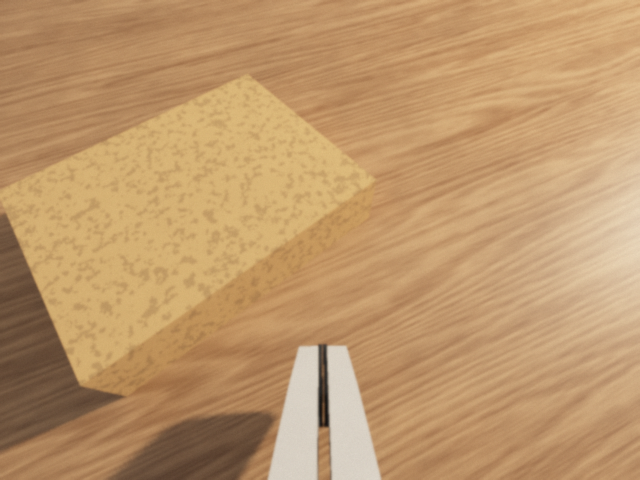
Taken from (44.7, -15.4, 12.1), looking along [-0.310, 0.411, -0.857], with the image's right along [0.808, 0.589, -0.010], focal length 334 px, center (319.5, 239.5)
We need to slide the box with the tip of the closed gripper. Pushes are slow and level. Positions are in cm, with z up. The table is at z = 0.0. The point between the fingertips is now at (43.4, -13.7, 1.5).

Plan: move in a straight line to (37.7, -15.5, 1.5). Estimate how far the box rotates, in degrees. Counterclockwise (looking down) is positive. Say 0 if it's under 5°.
-18
